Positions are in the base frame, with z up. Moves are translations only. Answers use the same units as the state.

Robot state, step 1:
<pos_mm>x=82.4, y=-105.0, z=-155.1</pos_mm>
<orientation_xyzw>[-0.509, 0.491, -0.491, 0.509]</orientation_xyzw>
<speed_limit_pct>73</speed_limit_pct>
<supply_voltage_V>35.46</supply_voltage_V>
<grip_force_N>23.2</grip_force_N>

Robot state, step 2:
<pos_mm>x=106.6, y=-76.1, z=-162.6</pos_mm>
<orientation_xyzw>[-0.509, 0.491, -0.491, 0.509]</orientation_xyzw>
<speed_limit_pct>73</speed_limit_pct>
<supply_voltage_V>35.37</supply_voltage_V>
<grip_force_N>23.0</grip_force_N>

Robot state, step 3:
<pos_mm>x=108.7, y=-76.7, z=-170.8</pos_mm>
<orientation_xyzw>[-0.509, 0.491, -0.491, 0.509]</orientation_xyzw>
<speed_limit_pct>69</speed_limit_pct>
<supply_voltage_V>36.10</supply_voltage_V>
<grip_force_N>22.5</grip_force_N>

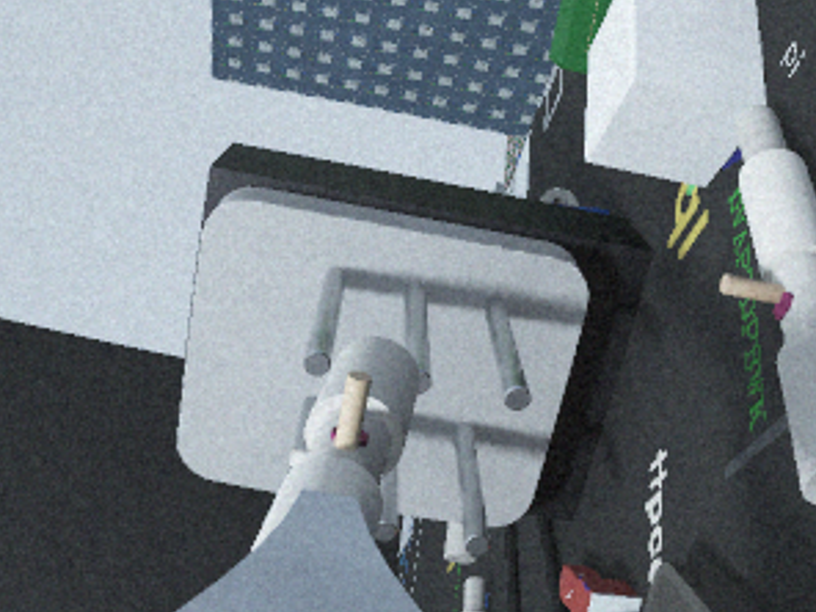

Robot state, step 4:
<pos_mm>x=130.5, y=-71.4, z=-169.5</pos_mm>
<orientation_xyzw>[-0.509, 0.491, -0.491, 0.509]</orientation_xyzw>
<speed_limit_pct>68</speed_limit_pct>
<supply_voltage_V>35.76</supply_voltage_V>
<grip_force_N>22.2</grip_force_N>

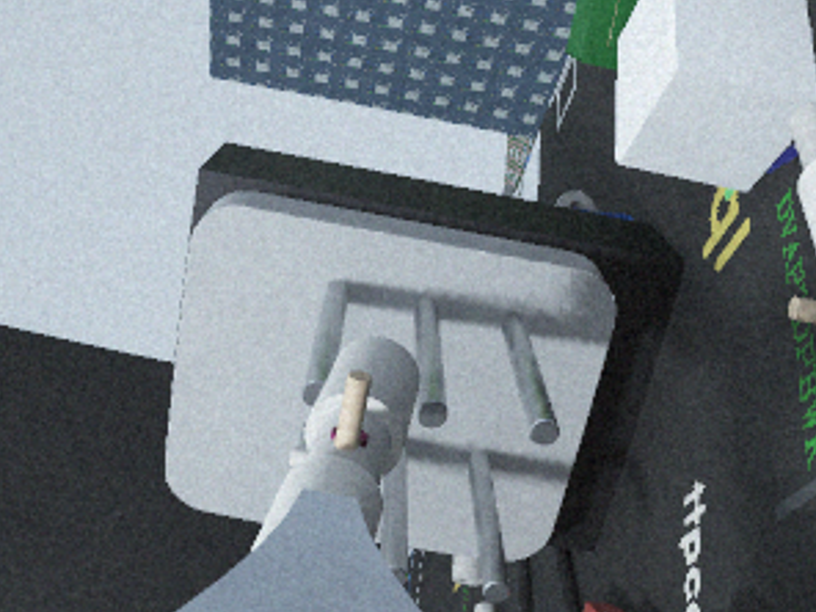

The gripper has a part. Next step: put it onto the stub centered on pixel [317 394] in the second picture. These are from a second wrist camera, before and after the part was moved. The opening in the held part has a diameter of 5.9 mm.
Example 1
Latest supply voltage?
35.76 V

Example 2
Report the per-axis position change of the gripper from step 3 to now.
x=21.8, y=5.3, z=1.3
